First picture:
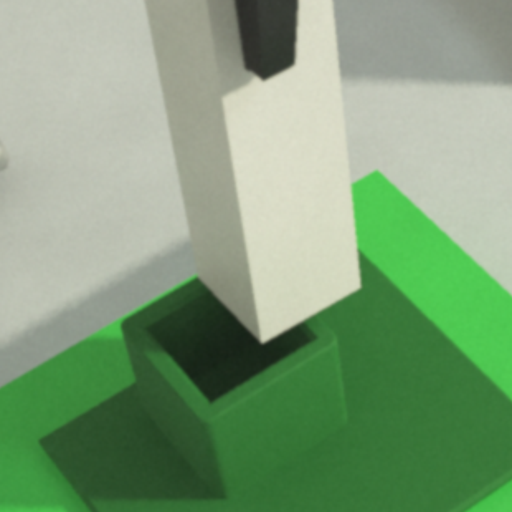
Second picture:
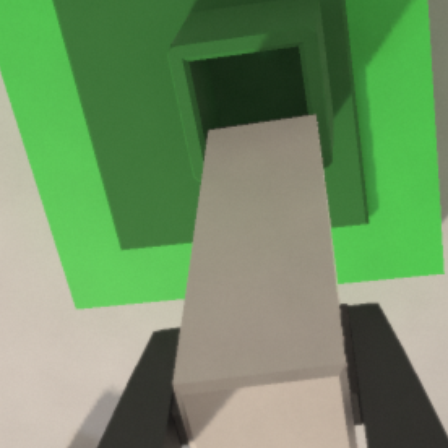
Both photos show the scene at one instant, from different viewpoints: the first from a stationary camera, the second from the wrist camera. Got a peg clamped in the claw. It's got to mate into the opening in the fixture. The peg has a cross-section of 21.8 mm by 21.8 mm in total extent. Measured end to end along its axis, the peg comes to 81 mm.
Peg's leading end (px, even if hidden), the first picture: [279, 285]
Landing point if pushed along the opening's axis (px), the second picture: [270, 166]
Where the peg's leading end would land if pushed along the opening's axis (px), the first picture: [280, 290]
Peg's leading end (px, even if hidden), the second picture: [270, 169]
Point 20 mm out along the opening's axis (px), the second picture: [242, 146]
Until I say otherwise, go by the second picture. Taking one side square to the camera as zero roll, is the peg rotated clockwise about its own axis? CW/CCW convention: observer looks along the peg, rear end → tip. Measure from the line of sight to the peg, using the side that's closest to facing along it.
No
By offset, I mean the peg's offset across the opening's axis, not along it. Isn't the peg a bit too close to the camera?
No
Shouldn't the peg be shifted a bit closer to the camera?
Yes
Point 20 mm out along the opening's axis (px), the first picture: [212, 259]
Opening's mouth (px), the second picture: [252, 108]
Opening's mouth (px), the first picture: [227, 330]
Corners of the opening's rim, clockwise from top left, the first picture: [144, 324], [244, 266], [311, 337], [209, 400]
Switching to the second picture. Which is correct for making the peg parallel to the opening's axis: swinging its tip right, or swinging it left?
Right
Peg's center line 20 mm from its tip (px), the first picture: [267, 206]
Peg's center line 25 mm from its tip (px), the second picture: [270, 228]
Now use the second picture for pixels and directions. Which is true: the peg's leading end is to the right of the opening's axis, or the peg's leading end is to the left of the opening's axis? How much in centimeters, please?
0.61 cm right
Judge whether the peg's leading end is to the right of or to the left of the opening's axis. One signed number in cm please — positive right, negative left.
0.61
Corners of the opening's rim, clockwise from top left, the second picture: [187, 62], [298, 47], [313, 153], [208, 165]
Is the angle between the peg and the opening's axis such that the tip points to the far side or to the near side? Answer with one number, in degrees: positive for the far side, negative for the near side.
-1
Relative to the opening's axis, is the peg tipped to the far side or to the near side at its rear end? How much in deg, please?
1 degree to the far side
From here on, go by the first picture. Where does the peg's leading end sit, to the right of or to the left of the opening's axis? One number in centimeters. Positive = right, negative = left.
1.09
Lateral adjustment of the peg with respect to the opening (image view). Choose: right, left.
Left
